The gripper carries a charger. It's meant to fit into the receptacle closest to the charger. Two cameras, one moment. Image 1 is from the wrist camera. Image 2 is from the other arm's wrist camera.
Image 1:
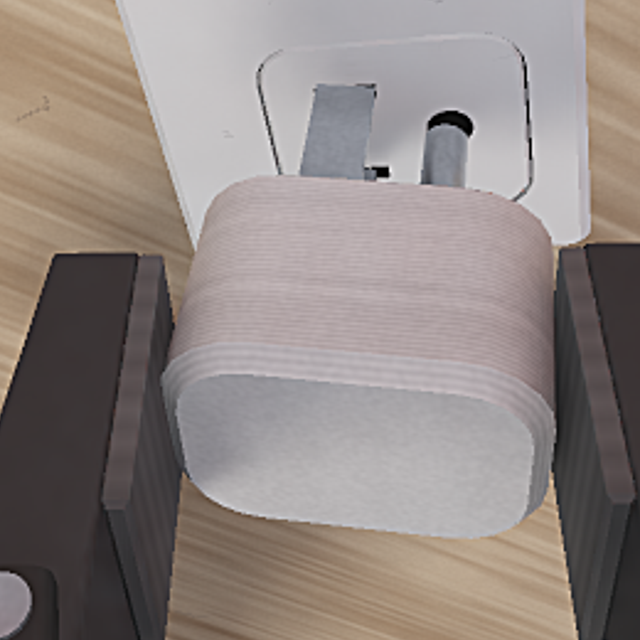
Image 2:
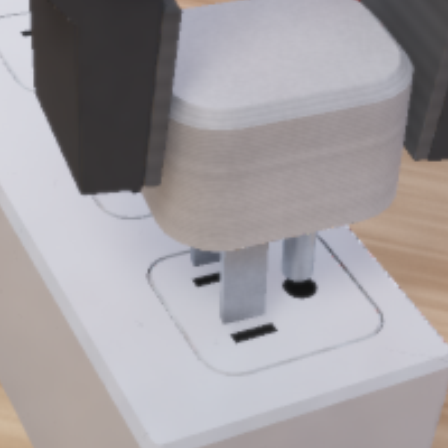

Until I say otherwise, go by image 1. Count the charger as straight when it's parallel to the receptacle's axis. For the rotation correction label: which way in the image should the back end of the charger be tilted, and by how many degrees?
Right, 4°
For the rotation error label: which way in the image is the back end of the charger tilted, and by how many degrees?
Left, 4°
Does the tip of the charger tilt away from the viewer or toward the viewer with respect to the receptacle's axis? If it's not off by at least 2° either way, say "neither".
neither
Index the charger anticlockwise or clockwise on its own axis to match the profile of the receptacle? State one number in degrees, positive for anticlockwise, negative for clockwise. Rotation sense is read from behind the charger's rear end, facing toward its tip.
+6
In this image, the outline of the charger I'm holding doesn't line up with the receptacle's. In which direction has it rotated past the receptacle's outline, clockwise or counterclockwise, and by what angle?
Clockwise, 6°.
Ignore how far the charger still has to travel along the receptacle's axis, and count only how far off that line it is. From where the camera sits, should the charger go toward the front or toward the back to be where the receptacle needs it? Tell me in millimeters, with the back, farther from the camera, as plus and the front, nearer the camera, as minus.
+1 mm
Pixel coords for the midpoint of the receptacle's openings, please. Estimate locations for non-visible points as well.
(397, 131)
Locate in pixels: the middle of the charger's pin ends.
(393, 133)
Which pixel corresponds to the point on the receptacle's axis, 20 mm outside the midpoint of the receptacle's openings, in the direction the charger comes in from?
(395, 269)
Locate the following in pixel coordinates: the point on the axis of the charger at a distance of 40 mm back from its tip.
(353, 456)
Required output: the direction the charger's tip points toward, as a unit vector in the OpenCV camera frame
[0.14, -0.62, 0.77]
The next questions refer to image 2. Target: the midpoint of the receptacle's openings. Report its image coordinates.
(265, 296)
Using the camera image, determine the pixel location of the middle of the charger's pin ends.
(260, 281)
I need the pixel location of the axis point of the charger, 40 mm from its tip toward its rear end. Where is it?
(271, 47)
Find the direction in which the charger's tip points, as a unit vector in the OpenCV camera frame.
[-0.06, 0.71, 0.70]
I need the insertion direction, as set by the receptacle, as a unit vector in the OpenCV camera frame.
[-0.13, 0.73, 0.67]
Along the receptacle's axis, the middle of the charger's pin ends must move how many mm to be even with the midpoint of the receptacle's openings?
2 mm
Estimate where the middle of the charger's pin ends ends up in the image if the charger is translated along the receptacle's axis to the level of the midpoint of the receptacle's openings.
(258, 290)
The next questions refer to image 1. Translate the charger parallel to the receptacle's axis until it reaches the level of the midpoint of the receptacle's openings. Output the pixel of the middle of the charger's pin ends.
(393, 122)
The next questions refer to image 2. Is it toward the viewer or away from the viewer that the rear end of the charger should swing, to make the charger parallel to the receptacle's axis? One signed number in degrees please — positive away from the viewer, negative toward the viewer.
+2
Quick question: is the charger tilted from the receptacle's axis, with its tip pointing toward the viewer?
No
